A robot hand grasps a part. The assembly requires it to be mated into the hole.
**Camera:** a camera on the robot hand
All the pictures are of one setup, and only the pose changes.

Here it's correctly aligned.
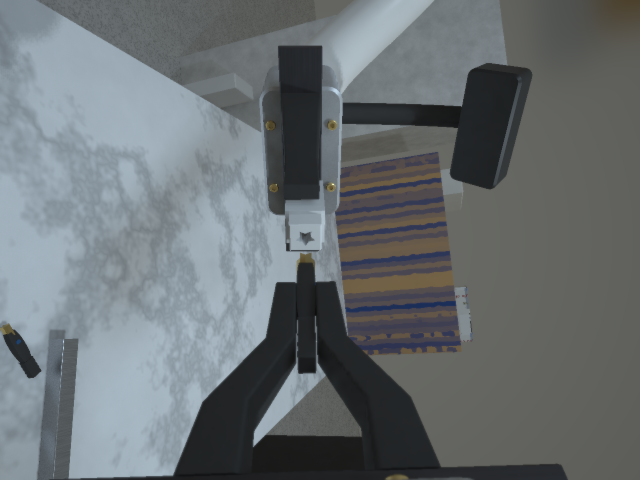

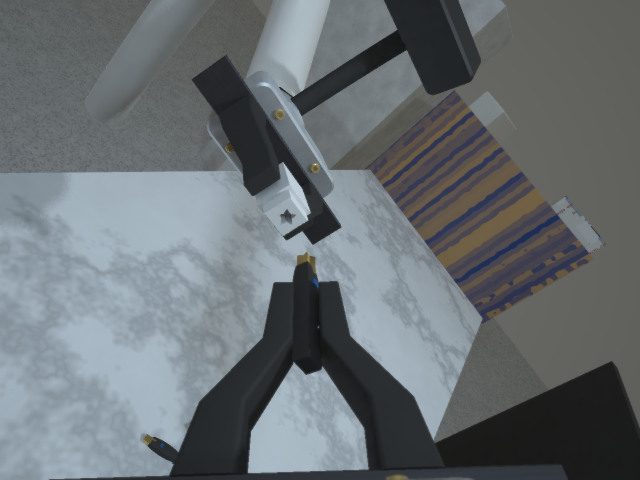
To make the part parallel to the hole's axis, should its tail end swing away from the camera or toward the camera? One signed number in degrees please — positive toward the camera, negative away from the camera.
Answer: 4
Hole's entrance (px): (286, 217)

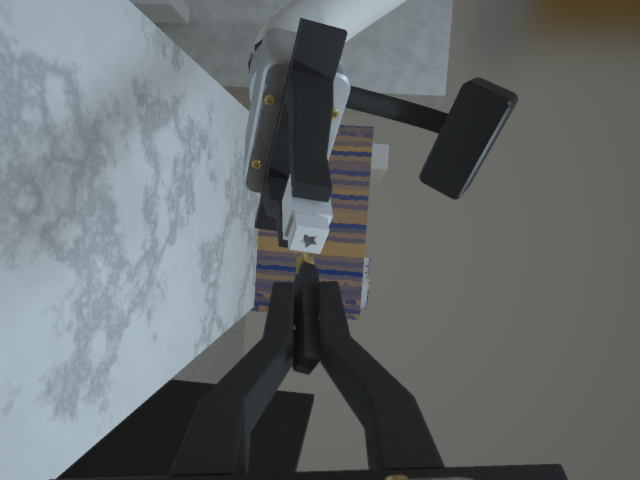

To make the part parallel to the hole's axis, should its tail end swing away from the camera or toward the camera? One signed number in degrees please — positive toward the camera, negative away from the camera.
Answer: -7
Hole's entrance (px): (308, 240)

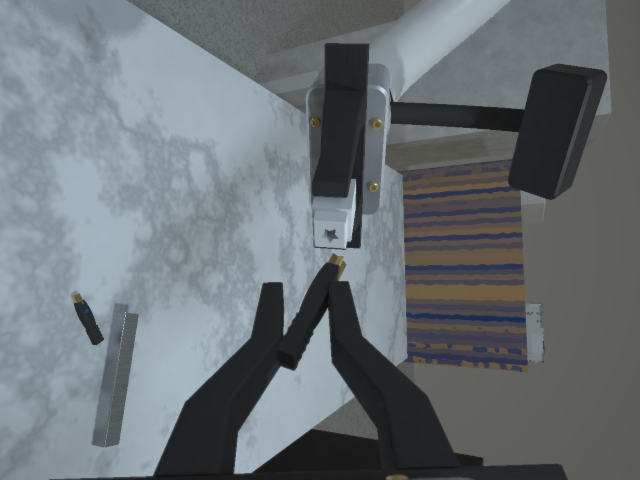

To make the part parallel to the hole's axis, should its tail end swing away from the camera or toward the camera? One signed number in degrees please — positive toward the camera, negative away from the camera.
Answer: 2
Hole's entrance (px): (329, 235)

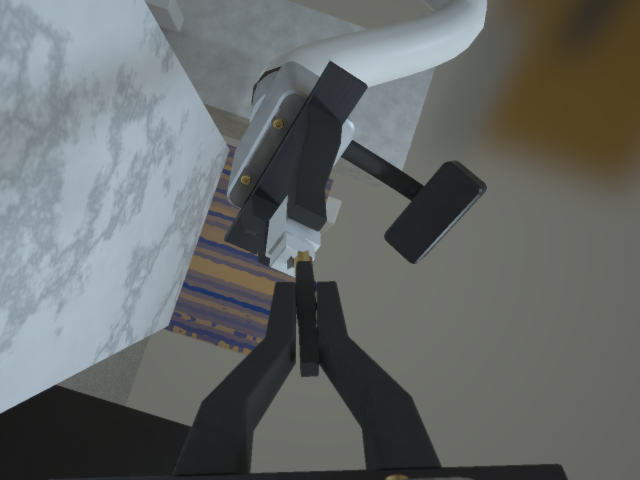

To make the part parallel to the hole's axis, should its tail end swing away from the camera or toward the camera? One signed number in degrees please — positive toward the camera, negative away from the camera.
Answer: 2
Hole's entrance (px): (291, 263)

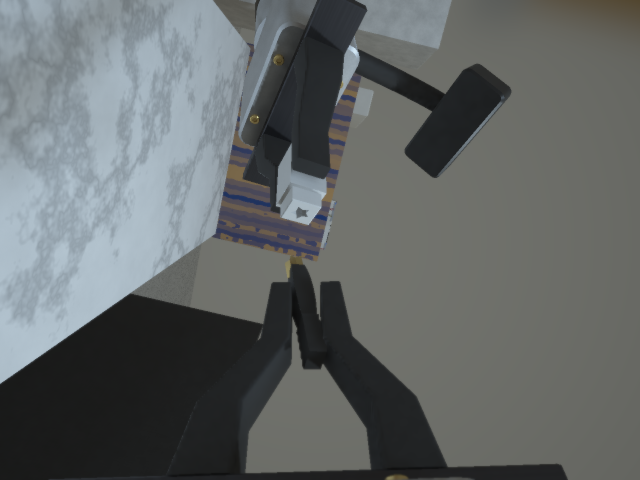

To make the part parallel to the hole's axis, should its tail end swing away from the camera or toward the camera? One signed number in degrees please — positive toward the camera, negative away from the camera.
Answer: -20
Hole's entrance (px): (300, 212)

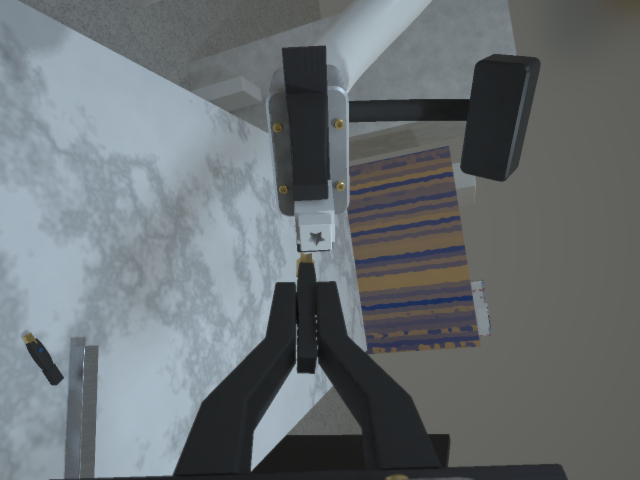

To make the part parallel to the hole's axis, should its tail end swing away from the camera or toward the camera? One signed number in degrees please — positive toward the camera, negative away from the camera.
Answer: 0
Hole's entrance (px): (315, 238)

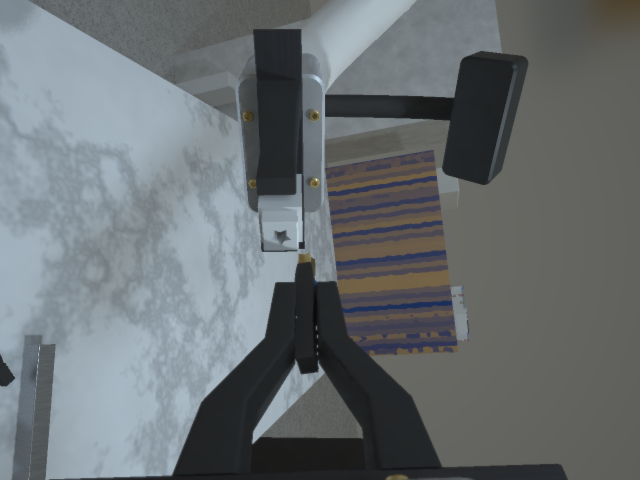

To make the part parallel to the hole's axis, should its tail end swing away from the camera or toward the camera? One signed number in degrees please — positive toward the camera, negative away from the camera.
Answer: 0
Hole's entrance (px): (280, 237)
